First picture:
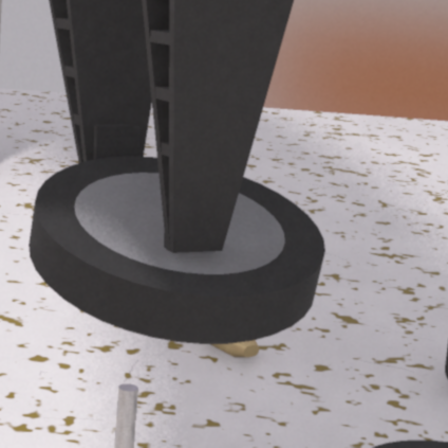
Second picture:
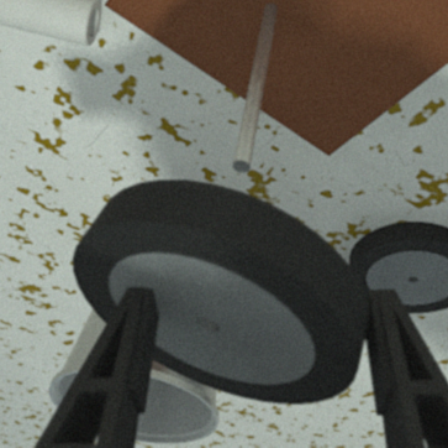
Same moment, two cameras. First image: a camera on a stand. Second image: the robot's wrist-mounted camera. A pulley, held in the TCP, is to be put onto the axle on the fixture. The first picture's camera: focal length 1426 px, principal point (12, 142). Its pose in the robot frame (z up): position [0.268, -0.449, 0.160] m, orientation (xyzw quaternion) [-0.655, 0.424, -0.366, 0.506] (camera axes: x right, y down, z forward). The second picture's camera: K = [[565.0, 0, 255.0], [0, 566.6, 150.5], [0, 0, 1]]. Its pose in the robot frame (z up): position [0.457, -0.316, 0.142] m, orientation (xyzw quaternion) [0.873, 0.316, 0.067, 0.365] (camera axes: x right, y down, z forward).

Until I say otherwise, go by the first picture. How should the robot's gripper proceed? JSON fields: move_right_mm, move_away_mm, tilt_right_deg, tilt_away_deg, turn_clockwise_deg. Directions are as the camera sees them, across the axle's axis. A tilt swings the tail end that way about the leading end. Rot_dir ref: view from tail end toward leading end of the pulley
{"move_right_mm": -5.7, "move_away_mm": -2.8, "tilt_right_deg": -5, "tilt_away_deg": 11, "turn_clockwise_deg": 0}
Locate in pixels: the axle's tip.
(128, 387)
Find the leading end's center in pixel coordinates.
(170, 267)
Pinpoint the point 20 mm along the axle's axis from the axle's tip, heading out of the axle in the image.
(136, 278)
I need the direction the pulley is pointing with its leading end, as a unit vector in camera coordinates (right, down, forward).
[-0.12, 0.90, 0.41]
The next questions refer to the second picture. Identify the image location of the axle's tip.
(241, 166)
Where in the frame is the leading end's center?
(228, 279)
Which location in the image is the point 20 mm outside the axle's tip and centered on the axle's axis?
(225, 249)
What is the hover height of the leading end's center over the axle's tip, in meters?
0.0216
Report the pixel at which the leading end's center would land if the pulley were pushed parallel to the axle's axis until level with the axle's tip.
(244, 188)
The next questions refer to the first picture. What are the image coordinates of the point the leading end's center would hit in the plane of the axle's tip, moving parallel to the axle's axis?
(161, 384)
